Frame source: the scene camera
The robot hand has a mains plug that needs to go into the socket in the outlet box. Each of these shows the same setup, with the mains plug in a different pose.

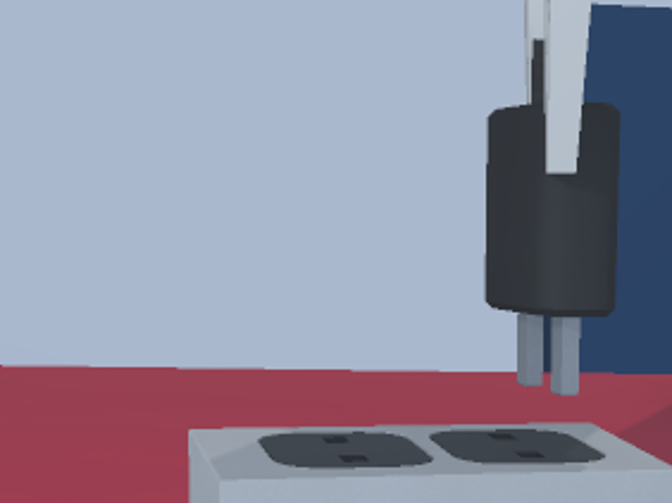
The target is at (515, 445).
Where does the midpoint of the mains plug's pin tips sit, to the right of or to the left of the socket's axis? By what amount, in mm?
right, 6.4 mm
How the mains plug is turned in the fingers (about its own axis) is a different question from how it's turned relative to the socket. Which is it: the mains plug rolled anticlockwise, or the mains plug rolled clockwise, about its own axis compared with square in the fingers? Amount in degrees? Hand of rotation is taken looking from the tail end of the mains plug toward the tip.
anticlockwise, 16°

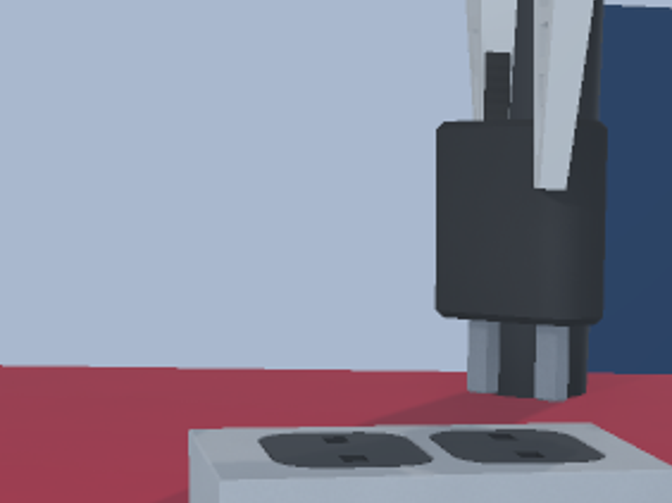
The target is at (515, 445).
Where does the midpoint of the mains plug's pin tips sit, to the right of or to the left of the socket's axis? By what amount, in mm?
left, 0.2 mm
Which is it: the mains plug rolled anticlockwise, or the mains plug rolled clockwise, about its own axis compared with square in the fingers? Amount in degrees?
anticlockwise, 30°
